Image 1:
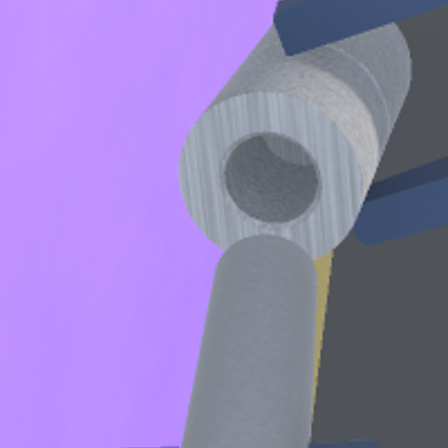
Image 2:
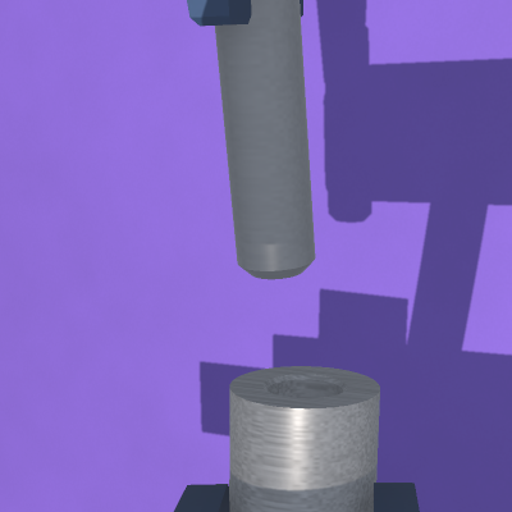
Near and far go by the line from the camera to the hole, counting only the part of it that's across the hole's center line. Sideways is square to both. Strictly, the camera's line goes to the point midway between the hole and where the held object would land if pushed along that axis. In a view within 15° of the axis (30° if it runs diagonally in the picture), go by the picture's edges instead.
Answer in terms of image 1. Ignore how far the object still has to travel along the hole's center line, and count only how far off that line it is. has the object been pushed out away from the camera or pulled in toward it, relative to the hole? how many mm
pushed out away from the camera, 1.4 mm
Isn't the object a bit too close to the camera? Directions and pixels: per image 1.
No
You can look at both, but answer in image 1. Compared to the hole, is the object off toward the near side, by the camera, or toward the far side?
Toward the far side, 1.4 mm.
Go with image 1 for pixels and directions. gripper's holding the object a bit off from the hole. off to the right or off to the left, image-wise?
to the right
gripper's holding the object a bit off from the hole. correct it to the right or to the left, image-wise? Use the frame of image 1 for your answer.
to the left
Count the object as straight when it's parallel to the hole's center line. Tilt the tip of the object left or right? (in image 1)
Right
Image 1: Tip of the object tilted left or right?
Left
